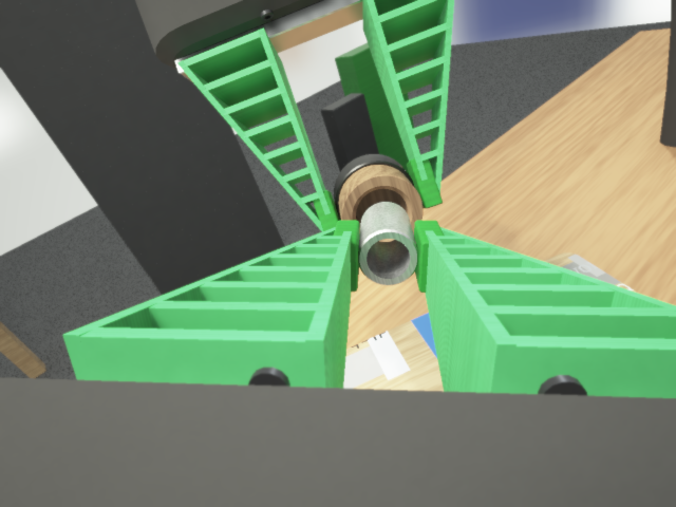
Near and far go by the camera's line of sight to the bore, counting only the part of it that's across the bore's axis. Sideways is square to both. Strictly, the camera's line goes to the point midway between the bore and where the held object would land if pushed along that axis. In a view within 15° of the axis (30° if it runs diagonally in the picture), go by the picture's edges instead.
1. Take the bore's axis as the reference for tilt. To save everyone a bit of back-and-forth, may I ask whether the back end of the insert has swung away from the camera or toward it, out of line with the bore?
Toward
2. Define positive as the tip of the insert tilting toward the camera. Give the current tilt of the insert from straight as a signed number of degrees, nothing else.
-7
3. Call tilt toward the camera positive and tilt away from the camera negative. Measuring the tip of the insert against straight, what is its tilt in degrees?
-7°
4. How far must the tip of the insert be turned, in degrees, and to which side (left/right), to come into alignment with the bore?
6 degrees, left
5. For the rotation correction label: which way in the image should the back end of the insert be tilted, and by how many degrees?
Right, 6°
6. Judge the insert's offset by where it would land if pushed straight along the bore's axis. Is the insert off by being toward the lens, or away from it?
Toward the lens, 2.4 mm.
